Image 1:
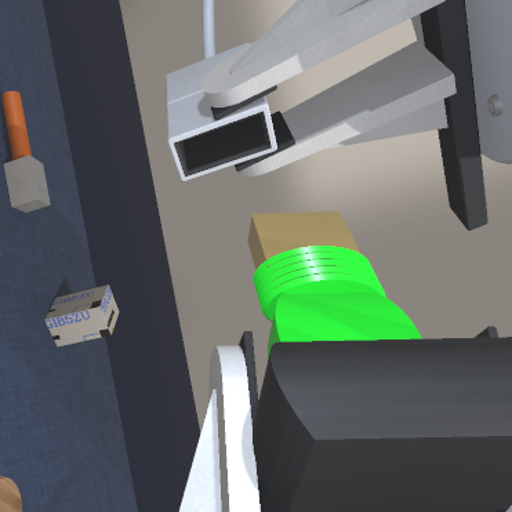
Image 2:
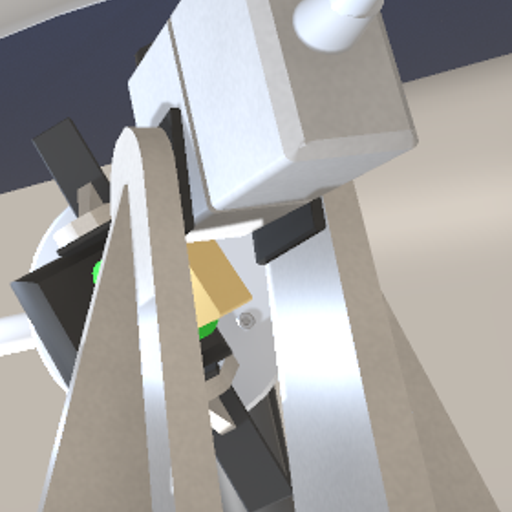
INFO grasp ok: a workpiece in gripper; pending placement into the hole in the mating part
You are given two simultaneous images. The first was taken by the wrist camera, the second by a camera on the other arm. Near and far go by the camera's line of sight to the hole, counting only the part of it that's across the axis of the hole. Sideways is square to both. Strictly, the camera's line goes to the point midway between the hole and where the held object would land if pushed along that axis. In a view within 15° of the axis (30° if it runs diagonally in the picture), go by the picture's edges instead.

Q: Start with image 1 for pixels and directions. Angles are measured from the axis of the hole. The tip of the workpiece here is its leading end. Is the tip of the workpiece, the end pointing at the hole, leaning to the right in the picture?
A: No
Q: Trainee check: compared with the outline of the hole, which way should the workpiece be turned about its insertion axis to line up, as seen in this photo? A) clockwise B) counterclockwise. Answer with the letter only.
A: B
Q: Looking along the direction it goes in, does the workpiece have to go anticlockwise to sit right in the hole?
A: Yes
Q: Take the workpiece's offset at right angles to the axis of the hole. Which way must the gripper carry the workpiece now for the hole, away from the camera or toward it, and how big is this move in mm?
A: Toward the camera, 10.4 mm.
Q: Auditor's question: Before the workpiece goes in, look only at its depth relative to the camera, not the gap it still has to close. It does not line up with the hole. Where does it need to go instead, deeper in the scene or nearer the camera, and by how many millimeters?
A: Nearer the camera, 10.4 mm
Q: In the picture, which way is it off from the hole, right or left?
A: right
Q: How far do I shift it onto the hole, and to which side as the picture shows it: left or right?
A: 12.5 mm to the left
